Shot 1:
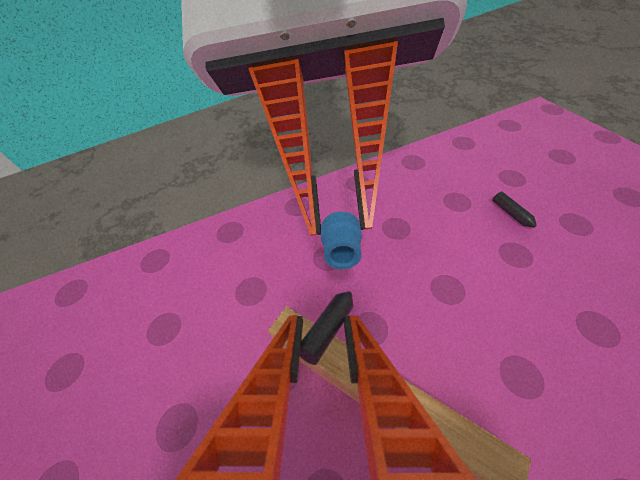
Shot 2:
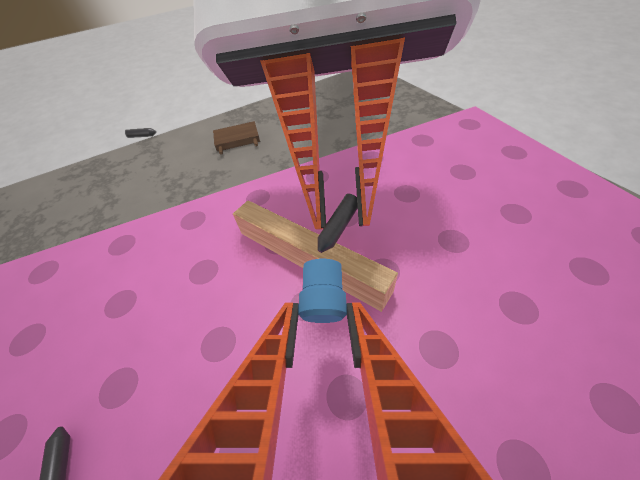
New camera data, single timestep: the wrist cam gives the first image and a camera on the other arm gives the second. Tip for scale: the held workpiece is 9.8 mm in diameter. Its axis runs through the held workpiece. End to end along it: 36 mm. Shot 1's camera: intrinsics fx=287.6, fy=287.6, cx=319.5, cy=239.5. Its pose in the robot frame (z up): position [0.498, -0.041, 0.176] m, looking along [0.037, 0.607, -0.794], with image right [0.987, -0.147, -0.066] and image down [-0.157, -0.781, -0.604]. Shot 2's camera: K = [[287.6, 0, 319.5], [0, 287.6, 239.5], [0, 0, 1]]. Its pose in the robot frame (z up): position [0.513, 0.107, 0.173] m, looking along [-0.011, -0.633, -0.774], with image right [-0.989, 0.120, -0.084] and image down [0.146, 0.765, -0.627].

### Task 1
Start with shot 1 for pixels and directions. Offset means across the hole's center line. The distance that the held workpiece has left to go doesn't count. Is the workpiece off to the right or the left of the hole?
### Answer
It's off to the right.
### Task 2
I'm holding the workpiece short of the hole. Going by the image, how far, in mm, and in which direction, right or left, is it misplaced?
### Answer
2 mm, right
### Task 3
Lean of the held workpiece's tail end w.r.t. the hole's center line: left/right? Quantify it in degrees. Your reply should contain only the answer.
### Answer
31 deg left
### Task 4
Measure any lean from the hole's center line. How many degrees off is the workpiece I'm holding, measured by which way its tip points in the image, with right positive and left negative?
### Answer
31°
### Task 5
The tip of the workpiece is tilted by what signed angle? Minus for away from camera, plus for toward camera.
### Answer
-4°
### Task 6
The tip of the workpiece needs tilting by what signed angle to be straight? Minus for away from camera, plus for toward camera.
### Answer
+4°
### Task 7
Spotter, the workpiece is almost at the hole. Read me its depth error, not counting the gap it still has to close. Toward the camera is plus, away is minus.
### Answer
-11 mm
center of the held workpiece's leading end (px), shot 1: (349, 293)
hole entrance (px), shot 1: (342, 256)
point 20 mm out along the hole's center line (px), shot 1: (345, 290)
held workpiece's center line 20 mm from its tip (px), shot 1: (327, 325)
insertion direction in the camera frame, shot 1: [0.00, -0.65, 0.76]
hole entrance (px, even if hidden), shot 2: (322, 266)
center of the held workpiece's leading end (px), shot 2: (319, 251)
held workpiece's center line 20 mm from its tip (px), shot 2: (338, 221)
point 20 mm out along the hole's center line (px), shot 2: (322, 228)
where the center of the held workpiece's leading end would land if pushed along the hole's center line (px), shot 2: (319, 274)
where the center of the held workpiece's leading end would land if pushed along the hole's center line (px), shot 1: (347, 272)
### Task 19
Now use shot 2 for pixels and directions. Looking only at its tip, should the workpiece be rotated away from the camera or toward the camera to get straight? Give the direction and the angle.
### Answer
Toward the camera, 5°
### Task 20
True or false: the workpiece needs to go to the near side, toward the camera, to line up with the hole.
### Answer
True
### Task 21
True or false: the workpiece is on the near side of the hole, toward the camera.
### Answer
False
